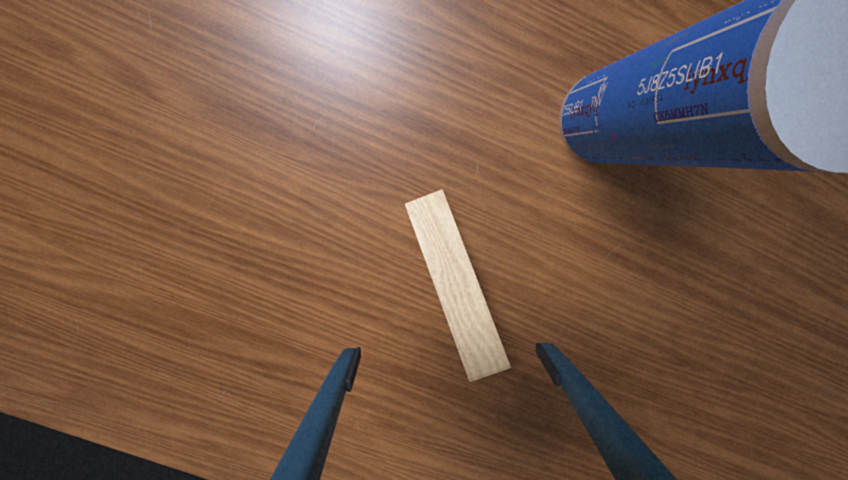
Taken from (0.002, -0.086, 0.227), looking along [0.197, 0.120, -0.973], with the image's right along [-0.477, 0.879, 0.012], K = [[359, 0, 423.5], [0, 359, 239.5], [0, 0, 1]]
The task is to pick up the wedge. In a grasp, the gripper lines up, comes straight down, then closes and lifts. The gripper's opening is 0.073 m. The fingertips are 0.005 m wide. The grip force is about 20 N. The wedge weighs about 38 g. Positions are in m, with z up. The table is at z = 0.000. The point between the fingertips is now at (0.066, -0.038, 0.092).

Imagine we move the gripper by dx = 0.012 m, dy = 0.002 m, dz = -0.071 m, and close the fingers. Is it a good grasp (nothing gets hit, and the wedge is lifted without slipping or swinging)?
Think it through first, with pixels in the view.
Open fingertips: (373, 307) and (491, 303)
Their height above the table: 0.021 m
Way in: clear.
The fingers overlap it by 0.012 m from their tips.
Width at the pads: 0.026 m
Once gripped, the pads press on it about 15° from head-on.
Weight: about 38 g
Center of mass: (462, 299), 0.002 m horizontally from the middle of where it's gripped
The pads can hold that.
Answer: Yes.
